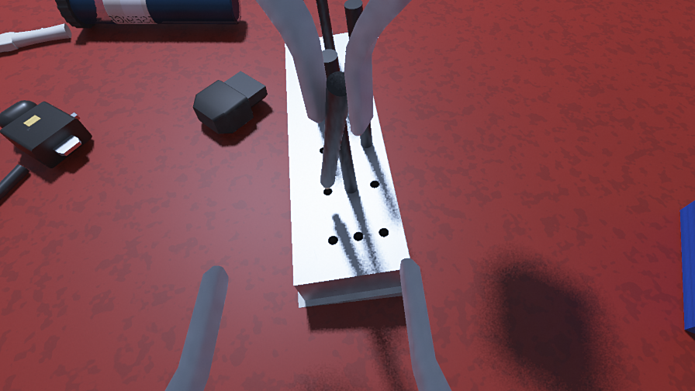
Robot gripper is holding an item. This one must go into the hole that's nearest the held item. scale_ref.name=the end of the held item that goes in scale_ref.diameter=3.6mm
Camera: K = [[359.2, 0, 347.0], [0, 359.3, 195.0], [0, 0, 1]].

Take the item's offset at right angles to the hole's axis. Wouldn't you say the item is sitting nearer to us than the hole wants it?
Yes
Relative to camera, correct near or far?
Far
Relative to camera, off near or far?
Near
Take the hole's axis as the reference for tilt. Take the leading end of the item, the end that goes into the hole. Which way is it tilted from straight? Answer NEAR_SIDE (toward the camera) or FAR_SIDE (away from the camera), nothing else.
FAR_SIDE
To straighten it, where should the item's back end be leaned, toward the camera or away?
It should be leaned away from the camera.
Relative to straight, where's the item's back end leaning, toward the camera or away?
It's leaning toward the camera.
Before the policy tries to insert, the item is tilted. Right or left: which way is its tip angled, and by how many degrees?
Left, 6 degrees
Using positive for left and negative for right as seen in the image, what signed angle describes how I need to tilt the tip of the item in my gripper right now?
-6°
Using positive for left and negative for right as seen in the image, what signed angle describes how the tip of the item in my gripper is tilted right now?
6°
